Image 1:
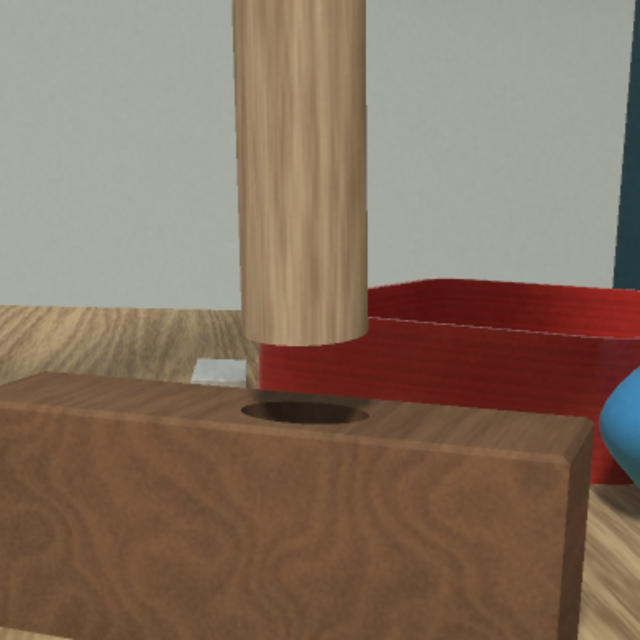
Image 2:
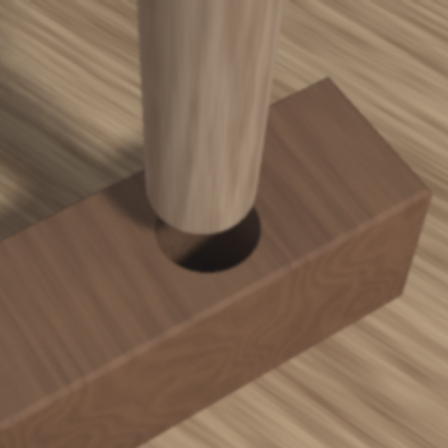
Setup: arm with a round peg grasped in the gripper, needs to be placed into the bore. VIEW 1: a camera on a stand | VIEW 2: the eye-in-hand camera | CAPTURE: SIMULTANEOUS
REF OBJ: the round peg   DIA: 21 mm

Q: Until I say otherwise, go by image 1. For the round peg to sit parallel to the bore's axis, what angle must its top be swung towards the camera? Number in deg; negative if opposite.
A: -7
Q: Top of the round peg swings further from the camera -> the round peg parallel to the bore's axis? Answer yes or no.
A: yes
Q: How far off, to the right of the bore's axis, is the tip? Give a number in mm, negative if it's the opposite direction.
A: -0.6
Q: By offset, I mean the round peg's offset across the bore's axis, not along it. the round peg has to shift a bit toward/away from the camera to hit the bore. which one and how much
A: toward, 0.9 mm
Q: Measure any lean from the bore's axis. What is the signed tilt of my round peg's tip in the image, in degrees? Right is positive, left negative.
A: 4°
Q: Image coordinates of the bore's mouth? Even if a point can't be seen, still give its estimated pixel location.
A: (304, 412)
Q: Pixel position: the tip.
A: (304, 330)
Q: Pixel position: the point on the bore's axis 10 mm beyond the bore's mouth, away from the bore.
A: (307, 355)
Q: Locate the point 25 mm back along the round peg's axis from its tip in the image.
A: (301, 185)
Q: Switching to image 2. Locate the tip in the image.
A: (201, 184)
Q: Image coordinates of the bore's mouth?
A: (208, 228)
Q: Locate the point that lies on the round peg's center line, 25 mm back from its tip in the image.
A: (205, 108)
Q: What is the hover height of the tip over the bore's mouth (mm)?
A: 14.1
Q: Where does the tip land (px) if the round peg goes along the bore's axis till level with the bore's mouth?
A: (202, 227)
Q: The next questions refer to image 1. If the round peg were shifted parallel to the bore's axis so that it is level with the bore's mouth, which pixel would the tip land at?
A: (300, 411)
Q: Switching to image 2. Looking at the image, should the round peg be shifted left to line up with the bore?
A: No
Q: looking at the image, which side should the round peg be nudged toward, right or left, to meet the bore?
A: right
